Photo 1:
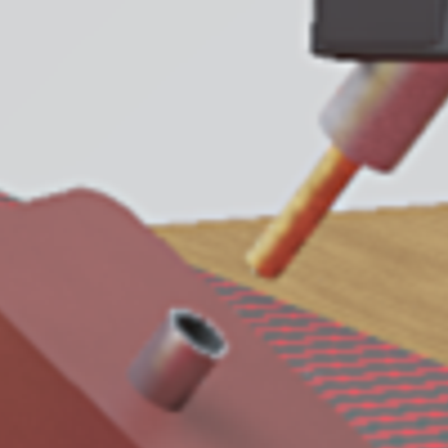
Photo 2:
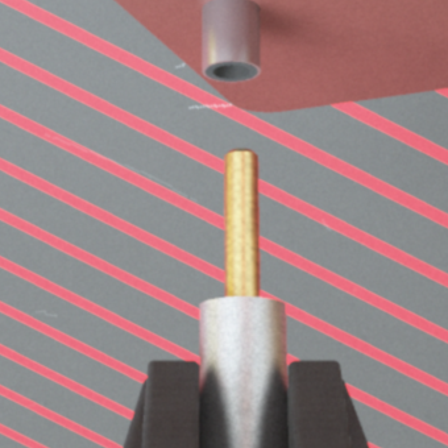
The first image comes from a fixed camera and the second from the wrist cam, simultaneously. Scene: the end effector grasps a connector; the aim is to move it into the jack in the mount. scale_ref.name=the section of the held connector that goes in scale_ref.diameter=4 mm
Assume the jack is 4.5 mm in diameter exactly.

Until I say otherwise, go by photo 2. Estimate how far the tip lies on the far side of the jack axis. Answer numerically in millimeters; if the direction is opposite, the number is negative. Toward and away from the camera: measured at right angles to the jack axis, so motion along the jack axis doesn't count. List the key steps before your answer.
Photo 2: tip at (241, 151), jack at (231, 71)
Photo 1: tip at (260, 270), jack at (197, 332)
Let g be the gap along the axis, d the offset away from photo 2's camera, and s the offset to the right in photo 2
s ≈ 1.1 mm
In photo 2 it looks 9.3 mm out along the axis: 0.93 g + 0.37 d = 9.3
In photo 1 it looks 1.3 mm across the axis (right is positive): 0.79 d + 0.62 s = 1.3
Solving: g = 9.7 mm, d = 0.8 mm
Final answer: 0.8
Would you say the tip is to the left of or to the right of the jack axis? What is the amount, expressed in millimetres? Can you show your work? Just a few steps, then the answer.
Tip at (241, 151), jack at (231, 71)
Gap along the axis ≈ 9.7 mm
Pushed straight in, it lands at (240, 74)
Its miss has a component of 8.9 px right
Scale that way ≈ 8.46 px/mm
Offset = 8.9 / 8.46 = 1.1 mm
Final answer: right, 1.1 mm
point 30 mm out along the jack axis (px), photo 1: (359, 117)
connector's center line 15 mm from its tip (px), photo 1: (341, 162)
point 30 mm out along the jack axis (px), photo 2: (233, 324)
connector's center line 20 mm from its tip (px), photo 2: (242, 323)
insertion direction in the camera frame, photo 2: [0.01, -0.94, 0.33]
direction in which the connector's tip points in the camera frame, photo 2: [0.01, -0.94, 0.33]
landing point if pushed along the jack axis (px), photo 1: (208, 338)
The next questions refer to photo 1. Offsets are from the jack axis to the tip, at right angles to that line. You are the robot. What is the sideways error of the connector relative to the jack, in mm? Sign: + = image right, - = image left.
+1.3 mm
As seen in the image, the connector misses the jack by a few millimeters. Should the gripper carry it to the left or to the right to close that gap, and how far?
To the left, 1.3 mm
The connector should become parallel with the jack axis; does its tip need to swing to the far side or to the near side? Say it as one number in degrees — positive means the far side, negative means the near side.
0
